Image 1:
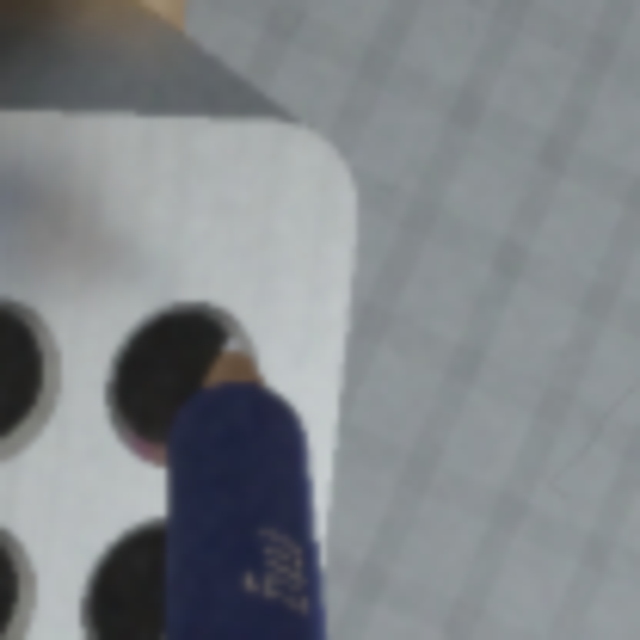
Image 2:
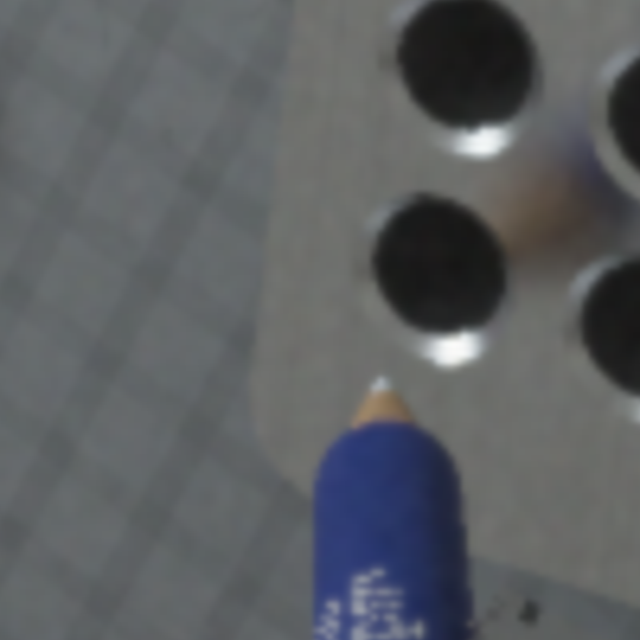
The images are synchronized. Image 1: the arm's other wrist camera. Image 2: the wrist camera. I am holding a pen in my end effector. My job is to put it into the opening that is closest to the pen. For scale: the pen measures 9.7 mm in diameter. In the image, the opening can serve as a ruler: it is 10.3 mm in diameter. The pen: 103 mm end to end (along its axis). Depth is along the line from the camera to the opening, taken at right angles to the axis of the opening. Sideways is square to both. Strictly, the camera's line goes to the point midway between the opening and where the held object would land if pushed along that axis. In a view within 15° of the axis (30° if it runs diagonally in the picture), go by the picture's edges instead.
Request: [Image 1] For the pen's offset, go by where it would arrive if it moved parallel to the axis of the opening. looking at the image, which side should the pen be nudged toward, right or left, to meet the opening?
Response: left
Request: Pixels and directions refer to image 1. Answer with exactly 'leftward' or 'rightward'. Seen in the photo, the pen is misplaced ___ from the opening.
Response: rightward
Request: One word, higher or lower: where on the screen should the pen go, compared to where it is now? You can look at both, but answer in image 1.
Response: lower
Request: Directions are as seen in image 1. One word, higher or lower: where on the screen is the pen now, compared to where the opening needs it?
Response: higher
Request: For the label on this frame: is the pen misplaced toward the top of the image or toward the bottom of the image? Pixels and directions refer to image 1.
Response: Top
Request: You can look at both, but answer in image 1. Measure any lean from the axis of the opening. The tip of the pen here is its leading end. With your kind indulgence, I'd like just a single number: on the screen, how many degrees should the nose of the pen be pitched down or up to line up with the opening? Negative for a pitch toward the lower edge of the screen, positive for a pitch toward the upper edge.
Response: -3.5°
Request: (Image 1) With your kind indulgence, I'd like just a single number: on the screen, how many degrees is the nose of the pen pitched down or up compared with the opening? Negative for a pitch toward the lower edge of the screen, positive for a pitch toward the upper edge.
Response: +3.5°
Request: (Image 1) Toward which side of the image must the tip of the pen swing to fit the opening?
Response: Left
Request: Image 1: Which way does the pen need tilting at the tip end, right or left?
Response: Left
